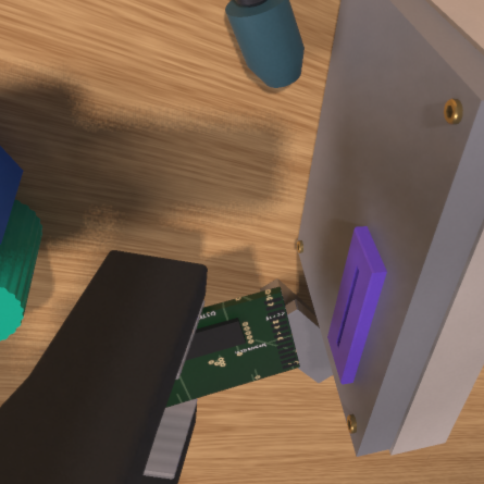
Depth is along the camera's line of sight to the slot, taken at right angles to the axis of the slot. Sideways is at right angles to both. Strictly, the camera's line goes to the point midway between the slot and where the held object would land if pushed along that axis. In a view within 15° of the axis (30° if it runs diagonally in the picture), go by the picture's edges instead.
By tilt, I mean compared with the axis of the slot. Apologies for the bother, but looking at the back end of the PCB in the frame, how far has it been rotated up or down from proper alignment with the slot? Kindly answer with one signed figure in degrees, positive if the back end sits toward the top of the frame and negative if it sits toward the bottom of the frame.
-8°

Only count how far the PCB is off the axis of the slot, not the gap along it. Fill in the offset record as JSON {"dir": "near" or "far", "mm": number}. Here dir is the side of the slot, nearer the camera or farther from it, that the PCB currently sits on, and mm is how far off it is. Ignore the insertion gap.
{"dir": "near", "mm": 4.8}

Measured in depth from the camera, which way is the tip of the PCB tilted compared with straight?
Toward the camera

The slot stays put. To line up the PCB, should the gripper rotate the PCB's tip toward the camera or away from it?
Rotate the tip 14° away from the camera.

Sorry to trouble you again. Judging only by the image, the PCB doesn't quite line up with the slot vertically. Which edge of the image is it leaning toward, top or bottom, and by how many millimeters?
Bottom, 2.8 mm

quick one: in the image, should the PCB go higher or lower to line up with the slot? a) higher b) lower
a
